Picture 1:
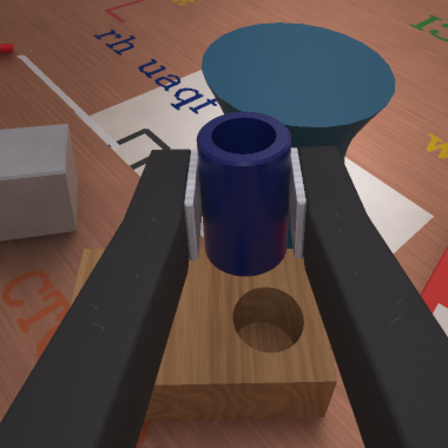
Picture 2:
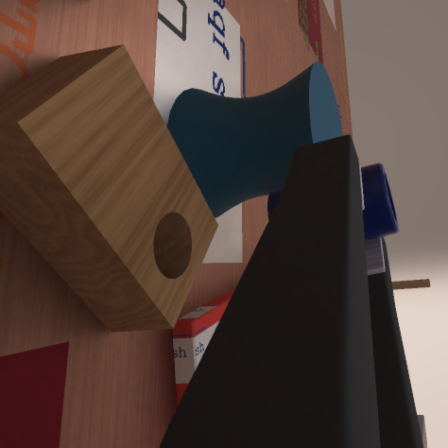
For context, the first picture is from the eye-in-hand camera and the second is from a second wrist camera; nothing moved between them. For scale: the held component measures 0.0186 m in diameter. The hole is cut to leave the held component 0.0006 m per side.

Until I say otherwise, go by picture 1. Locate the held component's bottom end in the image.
(245, 243)
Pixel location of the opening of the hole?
(268, 318)
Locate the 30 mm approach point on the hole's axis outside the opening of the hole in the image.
(279, 249)
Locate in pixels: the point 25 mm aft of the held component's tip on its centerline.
(244, 154)
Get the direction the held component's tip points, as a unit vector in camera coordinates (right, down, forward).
[0.02, 0.85, 0.52]
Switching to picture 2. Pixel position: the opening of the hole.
(174, 244)
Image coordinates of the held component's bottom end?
(281, 222)
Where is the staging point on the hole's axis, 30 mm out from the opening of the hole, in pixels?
(267, 235)
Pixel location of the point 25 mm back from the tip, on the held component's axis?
(372, 201)
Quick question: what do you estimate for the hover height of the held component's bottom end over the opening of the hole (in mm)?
38 mm
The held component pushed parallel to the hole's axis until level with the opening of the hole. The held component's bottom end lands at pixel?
(153, 235)
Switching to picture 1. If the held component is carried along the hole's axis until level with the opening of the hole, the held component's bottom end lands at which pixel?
(236, 334)
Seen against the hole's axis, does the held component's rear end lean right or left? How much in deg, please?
Left, 5 degrees
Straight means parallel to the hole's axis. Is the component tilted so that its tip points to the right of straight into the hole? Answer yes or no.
yes
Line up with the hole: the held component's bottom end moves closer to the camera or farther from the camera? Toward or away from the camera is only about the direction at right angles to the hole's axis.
Farther
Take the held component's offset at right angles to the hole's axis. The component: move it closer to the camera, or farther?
Farther
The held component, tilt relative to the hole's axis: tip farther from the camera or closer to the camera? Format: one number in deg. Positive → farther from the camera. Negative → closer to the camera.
-5
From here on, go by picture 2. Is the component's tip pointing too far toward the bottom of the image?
Yes
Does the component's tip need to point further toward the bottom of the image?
No
